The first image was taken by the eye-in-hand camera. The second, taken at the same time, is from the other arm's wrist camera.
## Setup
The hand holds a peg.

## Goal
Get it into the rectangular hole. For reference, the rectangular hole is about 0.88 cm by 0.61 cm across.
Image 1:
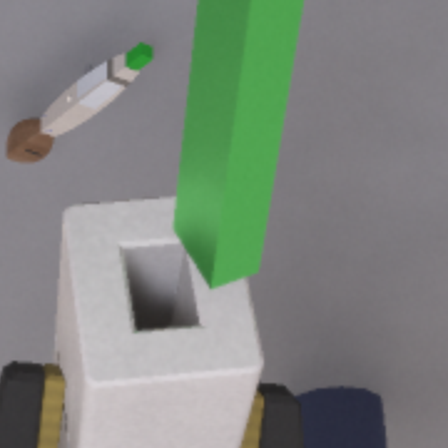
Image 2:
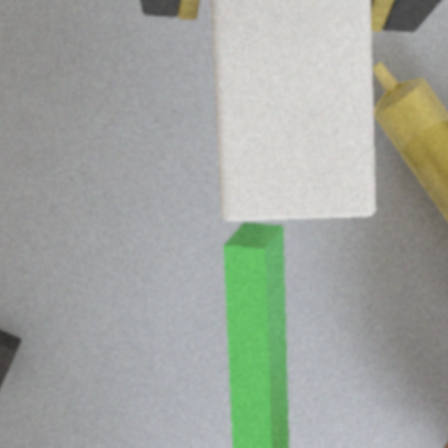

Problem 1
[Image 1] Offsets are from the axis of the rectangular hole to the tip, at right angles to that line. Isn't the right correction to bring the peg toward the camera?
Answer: Yes

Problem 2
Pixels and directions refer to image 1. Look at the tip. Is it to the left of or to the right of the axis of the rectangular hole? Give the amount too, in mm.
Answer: 4.4 mm right

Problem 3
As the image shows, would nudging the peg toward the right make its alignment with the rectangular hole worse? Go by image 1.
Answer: Yes

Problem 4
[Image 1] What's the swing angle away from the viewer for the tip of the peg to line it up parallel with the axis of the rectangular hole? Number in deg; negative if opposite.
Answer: 8

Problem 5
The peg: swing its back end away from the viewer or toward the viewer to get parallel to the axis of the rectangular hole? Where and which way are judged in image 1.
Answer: Toward

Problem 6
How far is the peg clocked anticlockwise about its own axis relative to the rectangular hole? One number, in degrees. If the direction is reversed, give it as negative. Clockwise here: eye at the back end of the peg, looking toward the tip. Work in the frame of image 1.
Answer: 17

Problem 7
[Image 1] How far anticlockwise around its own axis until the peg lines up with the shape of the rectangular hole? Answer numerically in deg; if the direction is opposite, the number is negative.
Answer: -17

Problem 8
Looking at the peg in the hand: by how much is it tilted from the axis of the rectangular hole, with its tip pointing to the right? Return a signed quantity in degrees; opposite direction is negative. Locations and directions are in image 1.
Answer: 2

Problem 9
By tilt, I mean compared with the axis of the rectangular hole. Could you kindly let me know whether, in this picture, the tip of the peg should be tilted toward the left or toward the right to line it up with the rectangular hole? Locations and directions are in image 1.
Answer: The tip should be tilted toward the left.

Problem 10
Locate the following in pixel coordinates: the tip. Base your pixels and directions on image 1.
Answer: (215, 250)

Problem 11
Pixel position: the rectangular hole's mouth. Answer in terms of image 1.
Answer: (161, 283)

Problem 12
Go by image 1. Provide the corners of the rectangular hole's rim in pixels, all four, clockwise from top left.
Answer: (123, 245), (185, 240), (200, 322), (135, 328)

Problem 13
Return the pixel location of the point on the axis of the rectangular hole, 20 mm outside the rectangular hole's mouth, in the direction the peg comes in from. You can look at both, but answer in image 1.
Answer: (179, 170)

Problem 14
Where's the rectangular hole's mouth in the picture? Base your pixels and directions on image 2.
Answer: (294, 201)

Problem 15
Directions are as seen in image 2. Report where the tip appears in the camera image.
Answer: (254, 235)

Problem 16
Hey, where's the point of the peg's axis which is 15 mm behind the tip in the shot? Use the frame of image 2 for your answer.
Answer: (258, 349)

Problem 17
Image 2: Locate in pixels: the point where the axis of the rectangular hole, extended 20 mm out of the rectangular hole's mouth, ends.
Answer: (301, 365)

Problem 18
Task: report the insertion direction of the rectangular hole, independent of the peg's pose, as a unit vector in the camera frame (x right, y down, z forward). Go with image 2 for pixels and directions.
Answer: [-0.05, -0.99, -0.15]

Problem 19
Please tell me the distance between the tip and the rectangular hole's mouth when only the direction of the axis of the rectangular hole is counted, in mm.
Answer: 4.1

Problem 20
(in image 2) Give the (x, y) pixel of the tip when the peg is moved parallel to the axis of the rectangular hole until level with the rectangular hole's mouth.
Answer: (252, 201)

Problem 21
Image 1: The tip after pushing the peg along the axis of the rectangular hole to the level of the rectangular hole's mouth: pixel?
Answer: (210, 271)

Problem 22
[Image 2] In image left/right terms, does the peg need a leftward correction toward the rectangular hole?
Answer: No

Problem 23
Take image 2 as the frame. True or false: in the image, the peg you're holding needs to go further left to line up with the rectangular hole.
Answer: False

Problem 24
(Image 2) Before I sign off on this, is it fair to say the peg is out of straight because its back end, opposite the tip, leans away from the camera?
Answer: Yes

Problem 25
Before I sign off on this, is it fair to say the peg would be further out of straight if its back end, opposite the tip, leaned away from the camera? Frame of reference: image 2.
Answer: Yes
